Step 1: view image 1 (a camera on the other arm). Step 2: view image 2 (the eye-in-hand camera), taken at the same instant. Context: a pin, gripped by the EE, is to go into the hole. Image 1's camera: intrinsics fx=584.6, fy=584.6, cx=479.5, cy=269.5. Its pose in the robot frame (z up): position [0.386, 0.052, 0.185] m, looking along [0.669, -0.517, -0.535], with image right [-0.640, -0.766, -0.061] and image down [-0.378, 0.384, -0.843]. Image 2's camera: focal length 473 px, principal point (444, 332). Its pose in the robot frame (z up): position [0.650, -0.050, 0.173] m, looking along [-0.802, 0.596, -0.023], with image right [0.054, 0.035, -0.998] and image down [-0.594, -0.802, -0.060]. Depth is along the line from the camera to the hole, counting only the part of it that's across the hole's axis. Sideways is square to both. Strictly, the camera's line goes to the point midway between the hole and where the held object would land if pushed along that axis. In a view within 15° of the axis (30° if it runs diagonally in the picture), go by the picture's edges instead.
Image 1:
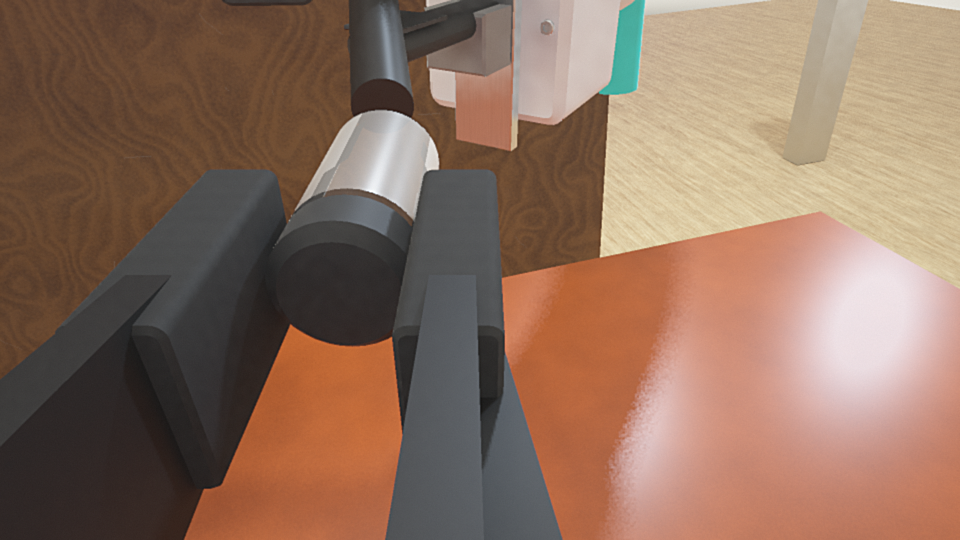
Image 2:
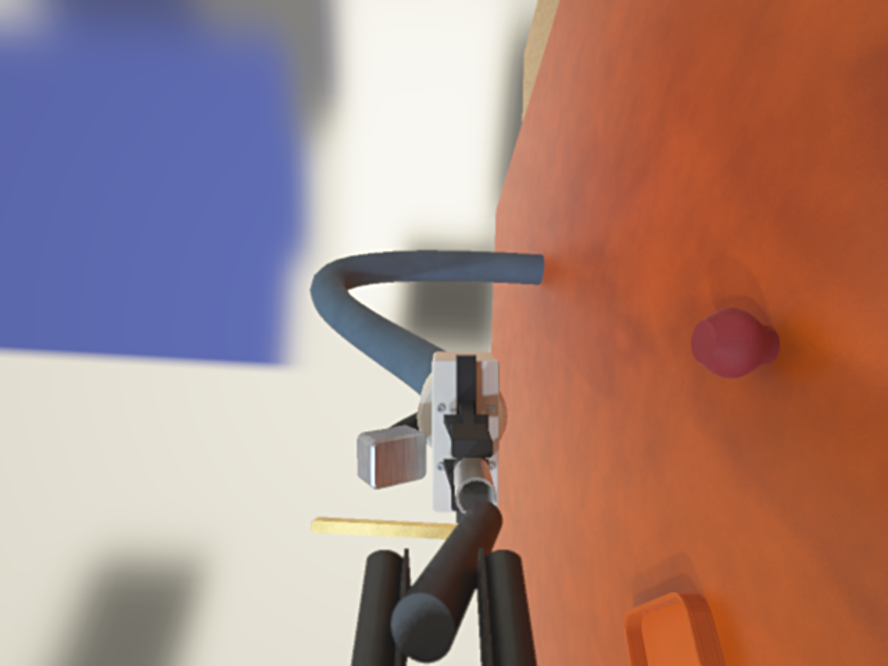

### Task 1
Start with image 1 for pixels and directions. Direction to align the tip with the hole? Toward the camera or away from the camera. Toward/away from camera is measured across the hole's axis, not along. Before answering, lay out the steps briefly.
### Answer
Image 1: tip at (382, 107), hole at (385, 162)
Image 2: tip at (484, 519), hole at (476, 497)
Let g be the gap along the axis, d the offset away from image 1's camera, and s the offset to the right in image 1
s ≈ -3.8 mm
In image 1 it looks 10.0 mm out along the axis: 0.42 g - 0.91 d - 0.04 s = 10.0
In image 2 it looks 1.5 mm across the axis (right is positive): 0.96 d + 0.26 s = 1.5
Solving: g = 29.1 mm, d = 2.6 mm
Final answer: toward
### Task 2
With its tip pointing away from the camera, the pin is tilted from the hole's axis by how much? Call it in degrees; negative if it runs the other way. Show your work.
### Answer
Tip at (382, 107)
30 mm back along its center line: (376, 36)
If it were straight, that would be at (400, 67)
The difference has a component of 19.6 px toward the camera
At about 4.27 px/mm, that's 19.6 / 4.27 = 4.6 mm
Its tail end leans asin(4.6 / 30) = 9° that way, so its tip points away from the camera
Final answer: 9
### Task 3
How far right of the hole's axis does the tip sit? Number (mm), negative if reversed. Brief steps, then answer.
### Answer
Tip at (382, 107), hole at (385, 162)
Gap along the axis ≈ 29.1 mm
Pushed straight in, it lands at (356, 166)
Its miss has a component of 25.5 px left
Scale that way ≈ 6.64 px/mm
Offset = 25.5 / 6.64 = 3.8 mm
Final answer: -3.8
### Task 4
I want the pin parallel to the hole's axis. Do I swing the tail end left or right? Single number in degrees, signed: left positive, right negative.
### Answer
-14
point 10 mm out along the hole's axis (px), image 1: (393, 138)
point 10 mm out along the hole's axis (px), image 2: (478, 508)
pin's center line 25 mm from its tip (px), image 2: (470, 544)
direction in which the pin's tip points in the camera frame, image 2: [0.24, 0.10, 0.97]
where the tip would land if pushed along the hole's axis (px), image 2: (478, 486)
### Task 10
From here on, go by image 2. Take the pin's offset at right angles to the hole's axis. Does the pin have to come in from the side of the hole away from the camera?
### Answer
No
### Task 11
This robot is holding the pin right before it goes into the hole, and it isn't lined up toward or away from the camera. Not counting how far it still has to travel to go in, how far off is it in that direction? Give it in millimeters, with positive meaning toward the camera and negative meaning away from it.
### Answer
+4.4 mm
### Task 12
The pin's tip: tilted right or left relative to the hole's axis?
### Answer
right
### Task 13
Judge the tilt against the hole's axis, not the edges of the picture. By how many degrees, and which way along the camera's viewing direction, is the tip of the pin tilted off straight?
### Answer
12° away from the camera
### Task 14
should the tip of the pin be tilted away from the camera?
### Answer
no
